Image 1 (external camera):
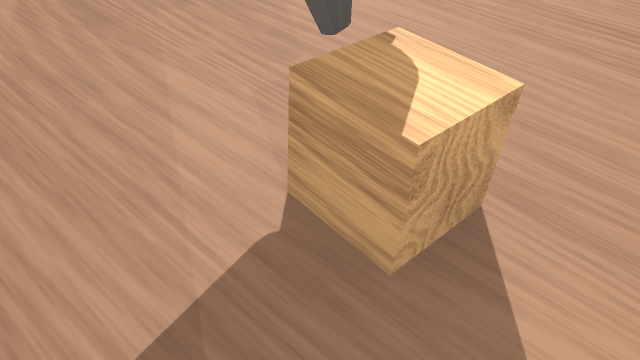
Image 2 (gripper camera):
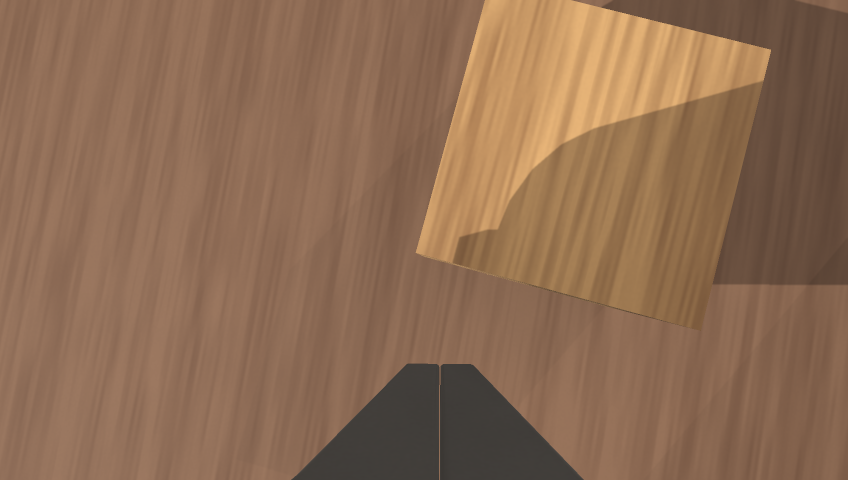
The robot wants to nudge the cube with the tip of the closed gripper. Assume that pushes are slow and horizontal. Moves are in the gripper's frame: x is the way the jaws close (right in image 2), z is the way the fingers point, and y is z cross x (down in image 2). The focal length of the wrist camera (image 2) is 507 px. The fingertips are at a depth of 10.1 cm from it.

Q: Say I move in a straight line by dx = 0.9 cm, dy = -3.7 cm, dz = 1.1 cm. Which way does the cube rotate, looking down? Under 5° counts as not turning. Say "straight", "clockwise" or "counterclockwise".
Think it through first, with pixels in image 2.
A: The push goes from (439, 376) to (484, 184).
In image 2, it goes mostly up.
The center of mass is at (559, 176). Projected to the push's height, it's at (582, 159).
The push's line passes left of the center of mass.
Pushing up, left of the center of mass, turns it clockwise.
Answer: clockwise
